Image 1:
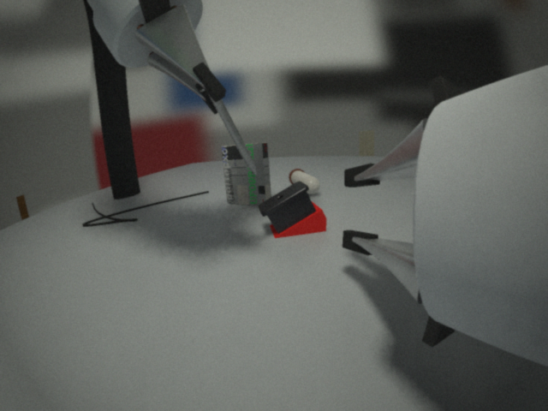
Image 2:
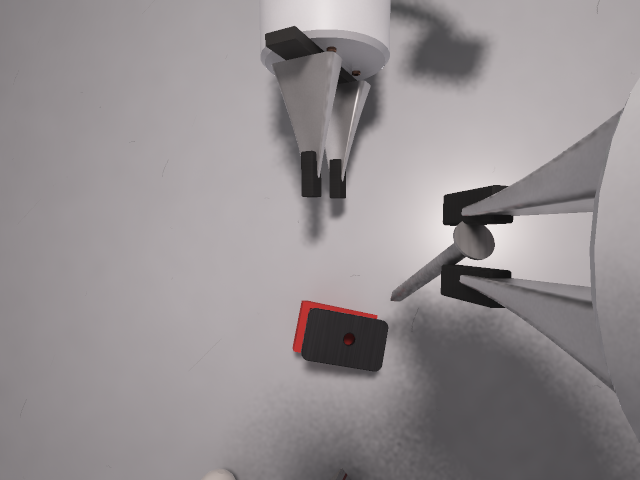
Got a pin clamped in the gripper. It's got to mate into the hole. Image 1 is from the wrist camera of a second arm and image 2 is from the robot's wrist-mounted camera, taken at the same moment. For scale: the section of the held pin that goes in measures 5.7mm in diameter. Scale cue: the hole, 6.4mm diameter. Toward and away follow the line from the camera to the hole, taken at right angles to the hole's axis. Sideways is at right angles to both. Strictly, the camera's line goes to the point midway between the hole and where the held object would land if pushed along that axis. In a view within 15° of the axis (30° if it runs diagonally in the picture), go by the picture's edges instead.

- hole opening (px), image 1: (279, 197)
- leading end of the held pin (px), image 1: (256, 175)
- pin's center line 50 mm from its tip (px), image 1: (223, 113)
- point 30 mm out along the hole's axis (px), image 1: (262, 167)
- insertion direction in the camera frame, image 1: [0.49, 0.81, 0.32]
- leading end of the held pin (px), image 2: (391, 300)
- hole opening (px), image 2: (349, 339)
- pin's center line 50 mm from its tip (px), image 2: (442, 262)
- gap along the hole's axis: 31.1 mm
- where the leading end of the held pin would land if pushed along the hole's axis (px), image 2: (371, 296)
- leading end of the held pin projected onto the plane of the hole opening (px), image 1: (277, 210)

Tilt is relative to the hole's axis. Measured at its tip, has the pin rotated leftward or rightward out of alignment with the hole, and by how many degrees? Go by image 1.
Leftward, 3°

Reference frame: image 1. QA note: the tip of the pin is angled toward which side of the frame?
Left

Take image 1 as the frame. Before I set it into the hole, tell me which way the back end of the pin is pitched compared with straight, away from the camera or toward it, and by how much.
Toward the camera by 18°

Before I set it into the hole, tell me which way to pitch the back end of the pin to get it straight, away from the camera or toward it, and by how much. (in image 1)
Away from the camera by 18°

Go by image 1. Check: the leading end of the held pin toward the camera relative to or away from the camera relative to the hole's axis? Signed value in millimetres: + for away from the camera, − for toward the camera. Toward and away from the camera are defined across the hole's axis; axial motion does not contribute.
-25.3

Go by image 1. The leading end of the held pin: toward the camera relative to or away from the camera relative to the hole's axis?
toward

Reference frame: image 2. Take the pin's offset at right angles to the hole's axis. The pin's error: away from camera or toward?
Away from the camera.

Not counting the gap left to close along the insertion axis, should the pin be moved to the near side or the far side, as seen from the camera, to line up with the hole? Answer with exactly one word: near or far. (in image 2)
near
